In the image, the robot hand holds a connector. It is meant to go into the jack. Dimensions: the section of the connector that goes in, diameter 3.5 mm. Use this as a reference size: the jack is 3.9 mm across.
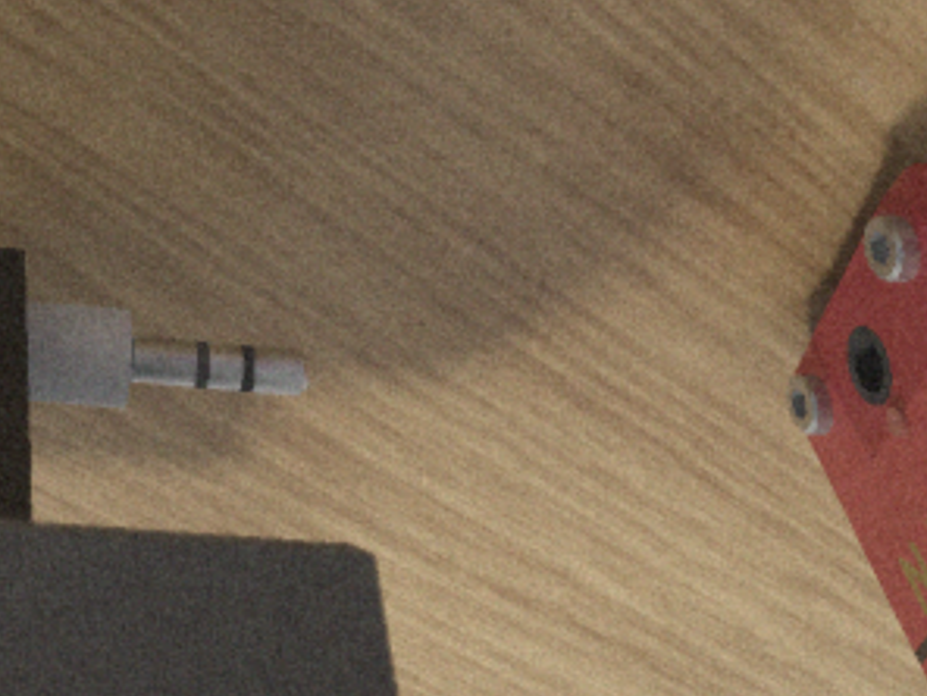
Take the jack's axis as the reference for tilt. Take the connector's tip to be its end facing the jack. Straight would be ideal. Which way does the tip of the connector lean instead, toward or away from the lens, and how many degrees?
Away from the lens, 4°
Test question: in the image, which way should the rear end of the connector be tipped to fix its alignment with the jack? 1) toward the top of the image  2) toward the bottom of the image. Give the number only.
2
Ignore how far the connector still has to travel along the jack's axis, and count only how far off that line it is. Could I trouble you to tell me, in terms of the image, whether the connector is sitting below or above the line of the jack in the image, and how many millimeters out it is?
Below, 1 mm
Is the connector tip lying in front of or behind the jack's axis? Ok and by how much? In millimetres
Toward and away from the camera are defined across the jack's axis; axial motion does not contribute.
Behind, 2 mm
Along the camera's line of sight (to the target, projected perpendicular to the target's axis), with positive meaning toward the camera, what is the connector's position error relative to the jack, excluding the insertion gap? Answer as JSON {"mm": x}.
{"mm": -2}
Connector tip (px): (305, 373)
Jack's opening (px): (869, 365)
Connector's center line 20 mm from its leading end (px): (50, 351)
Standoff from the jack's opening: 41 mm
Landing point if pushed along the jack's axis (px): (857, 376)
